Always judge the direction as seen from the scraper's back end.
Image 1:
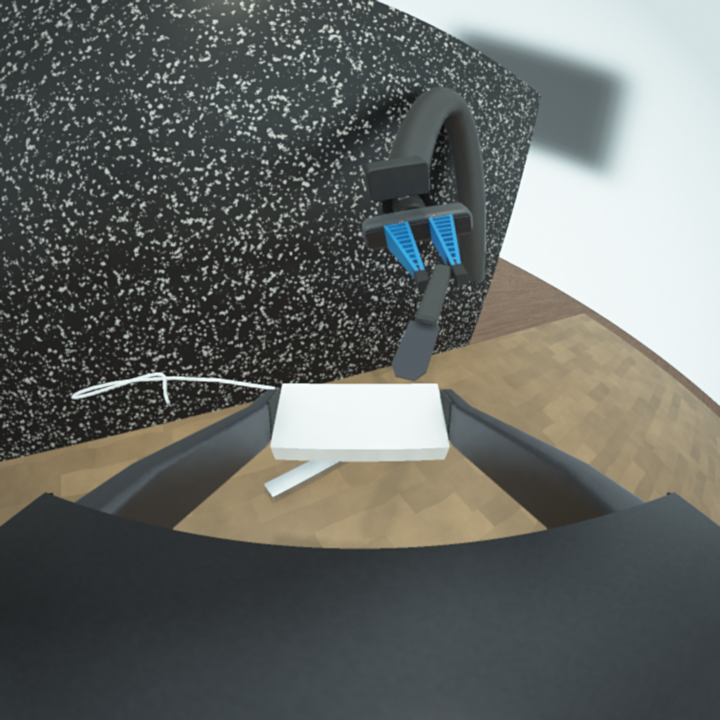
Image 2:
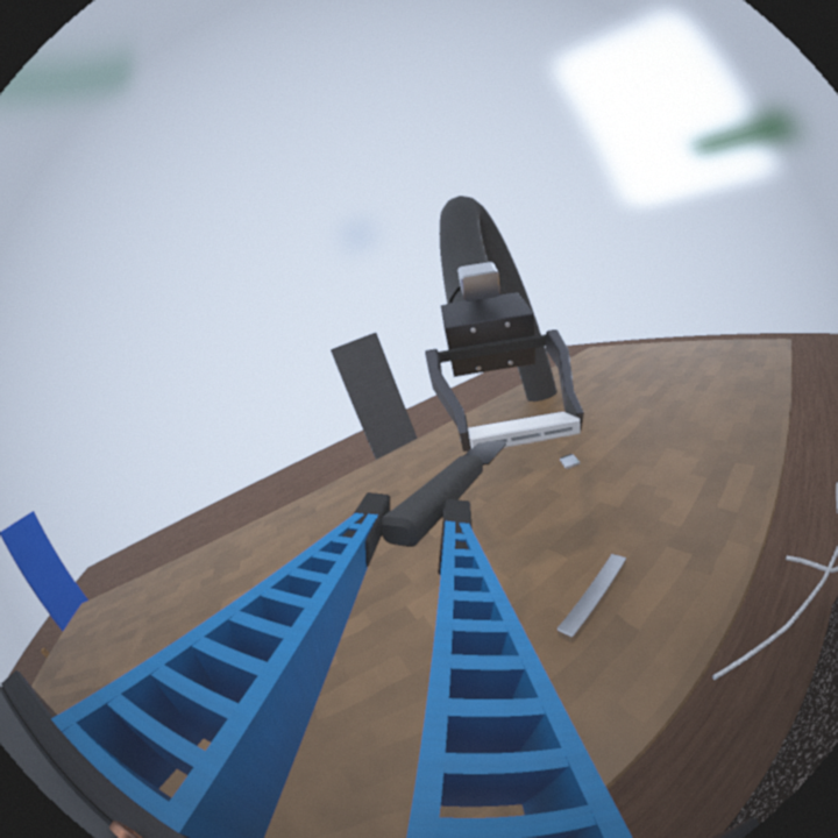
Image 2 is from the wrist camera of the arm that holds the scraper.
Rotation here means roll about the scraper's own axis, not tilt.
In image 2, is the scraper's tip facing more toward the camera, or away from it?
away
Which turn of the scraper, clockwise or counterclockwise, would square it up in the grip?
clockwise
